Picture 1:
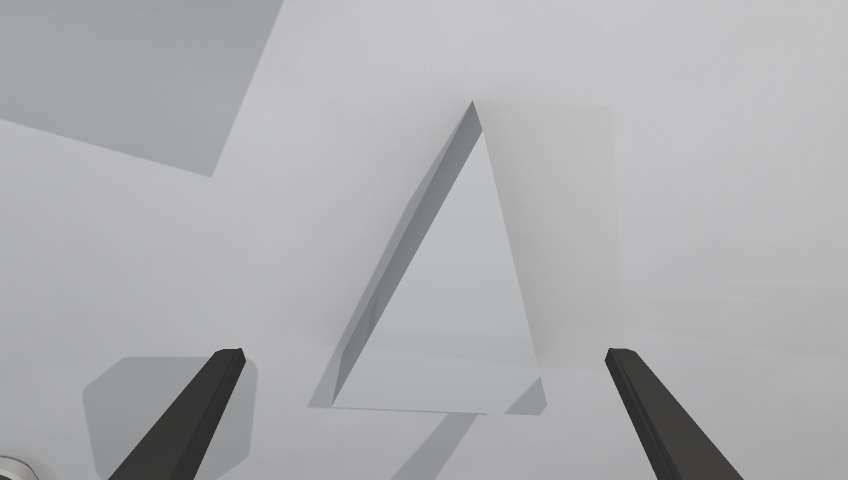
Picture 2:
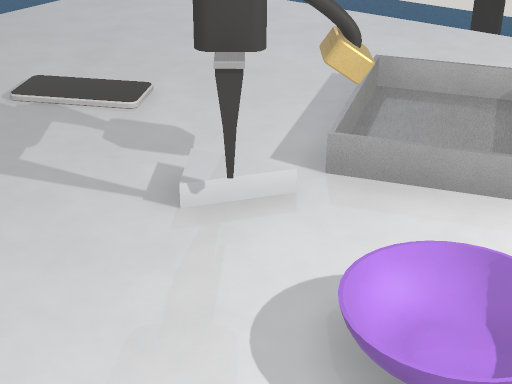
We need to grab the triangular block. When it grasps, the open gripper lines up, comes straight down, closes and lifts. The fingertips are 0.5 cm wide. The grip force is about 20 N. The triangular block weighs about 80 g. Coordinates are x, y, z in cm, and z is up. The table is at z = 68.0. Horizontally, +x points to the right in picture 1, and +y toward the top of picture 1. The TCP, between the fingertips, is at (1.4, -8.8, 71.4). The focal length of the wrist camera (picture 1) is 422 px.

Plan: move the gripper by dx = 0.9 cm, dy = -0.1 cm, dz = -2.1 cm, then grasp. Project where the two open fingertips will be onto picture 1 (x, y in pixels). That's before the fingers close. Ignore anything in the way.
(297, 304) and (610, 304)

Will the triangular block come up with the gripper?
Yes
